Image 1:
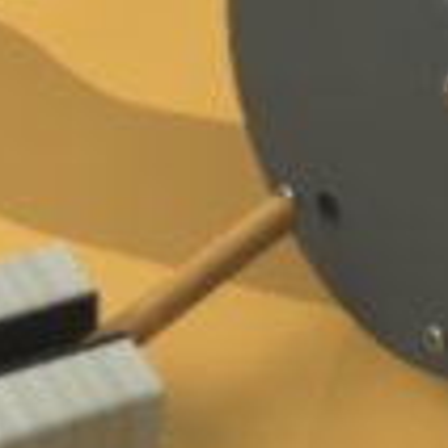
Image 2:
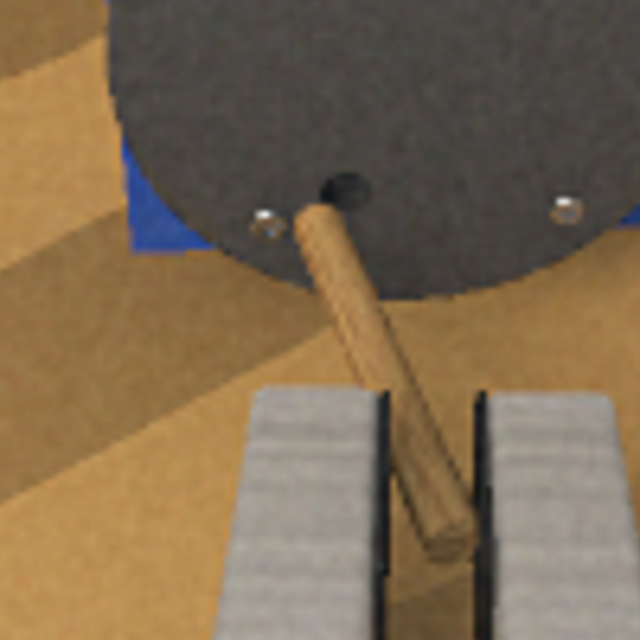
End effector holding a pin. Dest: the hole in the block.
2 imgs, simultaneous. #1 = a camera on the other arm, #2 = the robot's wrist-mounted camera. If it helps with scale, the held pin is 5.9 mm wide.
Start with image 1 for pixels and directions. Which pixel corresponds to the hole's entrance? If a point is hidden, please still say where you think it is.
(329, 211)
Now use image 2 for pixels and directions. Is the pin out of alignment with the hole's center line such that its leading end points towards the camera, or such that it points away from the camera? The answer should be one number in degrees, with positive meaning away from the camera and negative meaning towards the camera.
-1
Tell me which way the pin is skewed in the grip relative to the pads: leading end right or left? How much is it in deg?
left, 19°
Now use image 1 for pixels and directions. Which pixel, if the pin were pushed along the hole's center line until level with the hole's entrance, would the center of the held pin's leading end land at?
(314, 197)
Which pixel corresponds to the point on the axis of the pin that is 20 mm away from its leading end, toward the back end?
(193, 282)
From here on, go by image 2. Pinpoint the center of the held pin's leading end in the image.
(317, 223)
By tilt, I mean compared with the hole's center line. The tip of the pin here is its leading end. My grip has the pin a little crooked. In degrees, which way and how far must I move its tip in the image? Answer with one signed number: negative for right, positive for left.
-12°
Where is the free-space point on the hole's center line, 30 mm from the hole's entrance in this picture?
(366, 362)
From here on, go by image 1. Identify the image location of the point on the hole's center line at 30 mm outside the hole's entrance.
(167, 293)
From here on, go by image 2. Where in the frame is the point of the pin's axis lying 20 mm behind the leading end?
(365, 334)
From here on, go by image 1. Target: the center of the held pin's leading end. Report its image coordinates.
(283, 213)
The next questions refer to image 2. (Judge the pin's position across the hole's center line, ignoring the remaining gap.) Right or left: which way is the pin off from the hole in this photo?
It's off to the left.
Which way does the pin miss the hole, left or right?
left
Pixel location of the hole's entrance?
(346, 193)
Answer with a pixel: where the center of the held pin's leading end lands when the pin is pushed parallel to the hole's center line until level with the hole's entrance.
(314, 193)
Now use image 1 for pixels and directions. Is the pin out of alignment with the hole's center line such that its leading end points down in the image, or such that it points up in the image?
up
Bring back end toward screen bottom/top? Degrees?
Toward screen top, 9°
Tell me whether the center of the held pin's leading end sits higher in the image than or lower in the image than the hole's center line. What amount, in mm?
higher, 2.9 mm
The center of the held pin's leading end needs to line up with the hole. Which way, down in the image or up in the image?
down
